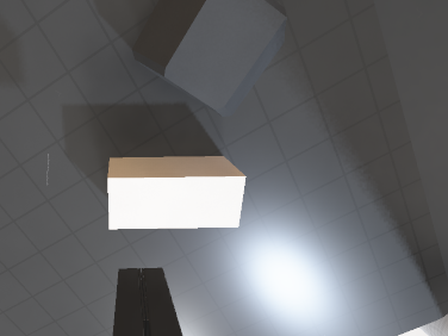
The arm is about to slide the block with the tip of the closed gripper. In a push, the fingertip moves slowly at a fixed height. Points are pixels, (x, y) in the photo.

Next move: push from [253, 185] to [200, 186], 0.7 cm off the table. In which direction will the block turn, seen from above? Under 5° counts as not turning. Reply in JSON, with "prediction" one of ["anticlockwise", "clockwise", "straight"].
{"prediction": "straight"}
